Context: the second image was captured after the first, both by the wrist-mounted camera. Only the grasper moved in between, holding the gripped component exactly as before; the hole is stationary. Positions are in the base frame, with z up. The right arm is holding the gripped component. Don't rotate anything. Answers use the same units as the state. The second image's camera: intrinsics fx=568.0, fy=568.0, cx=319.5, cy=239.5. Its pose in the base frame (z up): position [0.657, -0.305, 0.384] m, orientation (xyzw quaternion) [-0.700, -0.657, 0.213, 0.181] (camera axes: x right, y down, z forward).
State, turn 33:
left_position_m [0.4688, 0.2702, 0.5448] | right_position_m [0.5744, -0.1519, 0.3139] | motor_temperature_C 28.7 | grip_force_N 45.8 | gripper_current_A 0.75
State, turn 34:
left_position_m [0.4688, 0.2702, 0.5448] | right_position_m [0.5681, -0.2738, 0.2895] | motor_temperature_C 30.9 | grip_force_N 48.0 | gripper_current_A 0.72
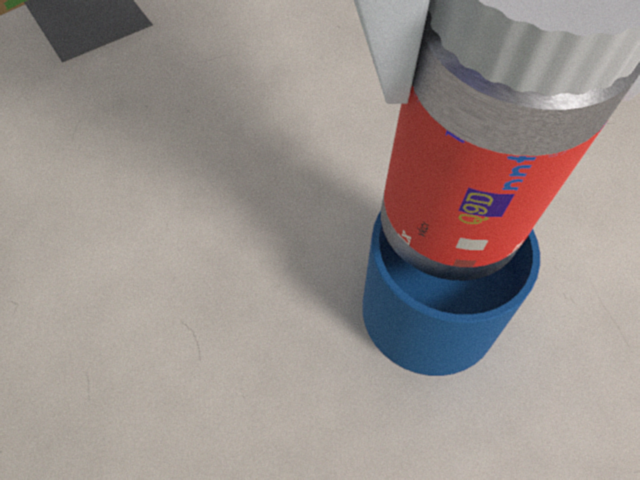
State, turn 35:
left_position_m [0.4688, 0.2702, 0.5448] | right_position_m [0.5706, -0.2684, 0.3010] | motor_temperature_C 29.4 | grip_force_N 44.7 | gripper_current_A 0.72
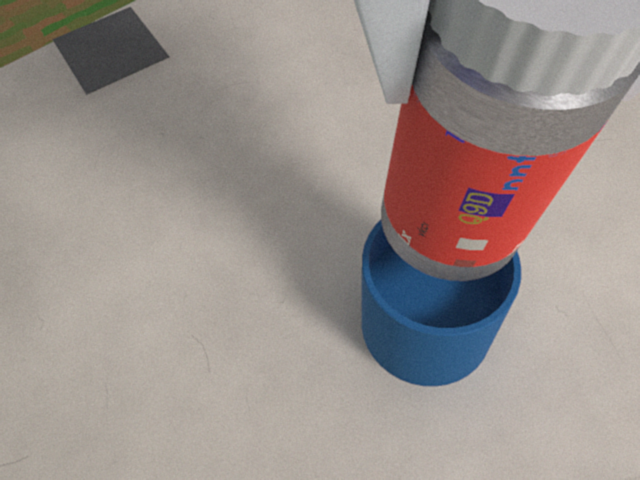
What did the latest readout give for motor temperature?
29.4 C
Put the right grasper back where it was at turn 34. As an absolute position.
[0.5681, -0.2738, 0.2895]
